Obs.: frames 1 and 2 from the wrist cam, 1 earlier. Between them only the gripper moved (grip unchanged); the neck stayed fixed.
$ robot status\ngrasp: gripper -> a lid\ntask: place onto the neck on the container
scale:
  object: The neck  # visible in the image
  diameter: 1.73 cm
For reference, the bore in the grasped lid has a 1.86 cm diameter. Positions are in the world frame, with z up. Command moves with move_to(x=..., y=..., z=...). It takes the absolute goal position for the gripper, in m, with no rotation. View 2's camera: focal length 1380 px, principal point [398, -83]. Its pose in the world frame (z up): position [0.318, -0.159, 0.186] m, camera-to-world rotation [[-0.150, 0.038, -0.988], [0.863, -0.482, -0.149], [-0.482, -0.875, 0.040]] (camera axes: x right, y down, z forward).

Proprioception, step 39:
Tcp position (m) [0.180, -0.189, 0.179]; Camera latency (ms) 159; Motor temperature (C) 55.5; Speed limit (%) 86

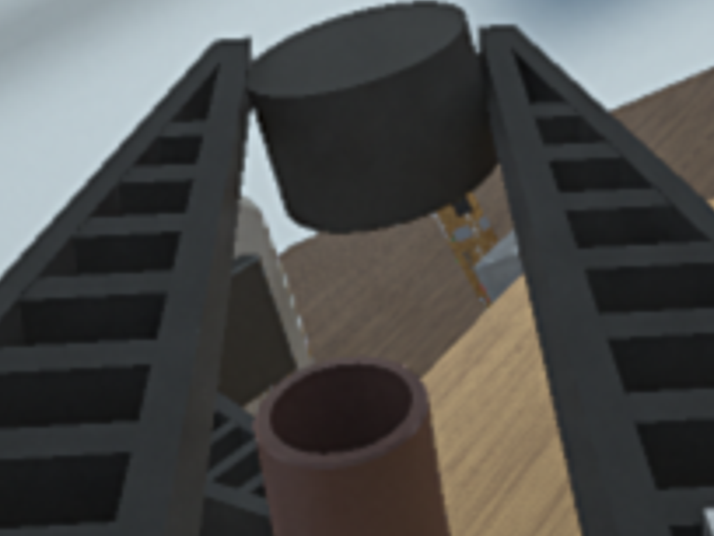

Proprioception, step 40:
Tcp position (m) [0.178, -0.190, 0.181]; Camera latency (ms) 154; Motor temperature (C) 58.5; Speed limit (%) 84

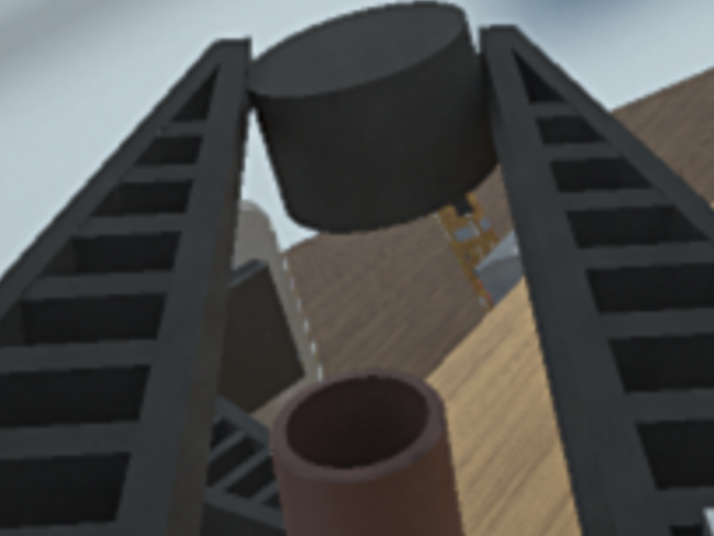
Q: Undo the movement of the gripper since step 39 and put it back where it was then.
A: move_to(x=0.180, y=-0.189, z=0.179)
